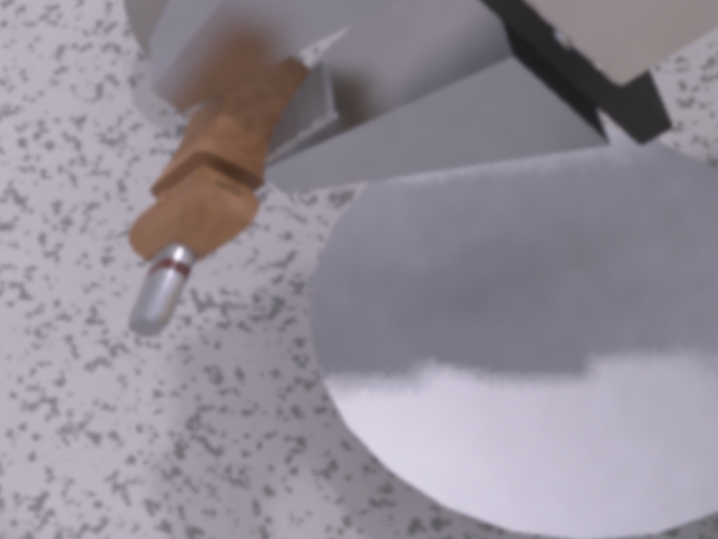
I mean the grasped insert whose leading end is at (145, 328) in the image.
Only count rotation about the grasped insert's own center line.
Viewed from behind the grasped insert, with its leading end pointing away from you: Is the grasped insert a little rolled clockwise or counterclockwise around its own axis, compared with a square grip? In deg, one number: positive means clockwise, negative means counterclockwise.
20

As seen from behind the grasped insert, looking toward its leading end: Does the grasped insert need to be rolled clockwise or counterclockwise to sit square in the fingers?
counterclockwise

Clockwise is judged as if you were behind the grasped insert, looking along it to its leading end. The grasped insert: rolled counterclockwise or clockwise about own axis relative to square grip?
clockwise

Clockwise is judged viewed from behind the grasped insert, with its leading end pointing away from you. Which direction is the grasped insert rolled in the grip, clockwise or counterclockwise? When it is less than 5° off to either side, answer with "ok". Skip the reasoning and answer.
clockwise
